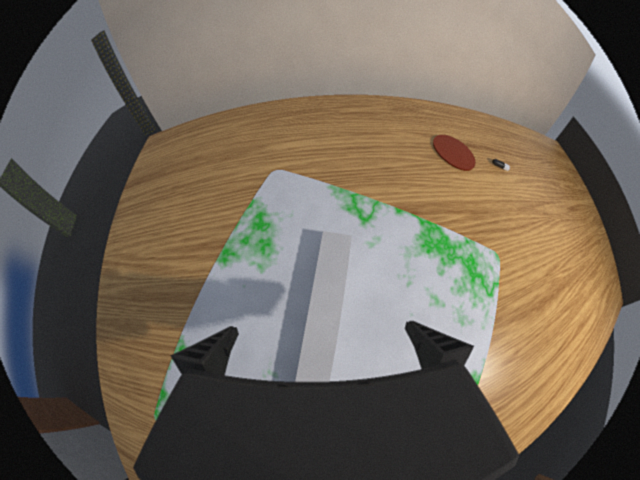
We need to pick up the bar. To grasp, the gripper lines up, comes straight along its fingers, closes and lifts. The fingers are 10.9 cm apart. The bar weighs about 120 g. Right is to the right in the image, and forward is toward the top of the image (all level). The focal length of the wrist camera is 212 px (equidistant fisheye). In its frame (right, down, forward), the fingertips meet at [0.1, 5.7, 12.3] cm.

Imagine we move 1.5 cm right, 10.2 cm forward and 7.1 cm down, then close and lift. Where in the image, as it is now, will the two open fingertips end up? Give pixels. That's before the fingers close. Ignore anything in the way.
[285, 234] and [383, 231]

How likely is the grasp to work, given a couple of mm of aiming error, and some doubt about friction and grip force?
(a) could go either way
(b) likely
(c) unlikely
a

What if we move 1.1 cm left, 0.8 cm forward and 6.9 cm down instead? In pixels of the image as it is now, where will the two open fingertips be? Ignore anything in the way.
[254, 321] and [367, 319]

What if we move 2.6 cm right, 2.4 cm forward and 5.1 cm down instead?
[289, 305] and [408, 298]

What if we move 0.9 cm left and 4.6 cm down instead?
[248, 329] and [375, 327]

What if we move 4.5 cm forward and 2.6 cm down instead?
[254, 274] and [388, 270]
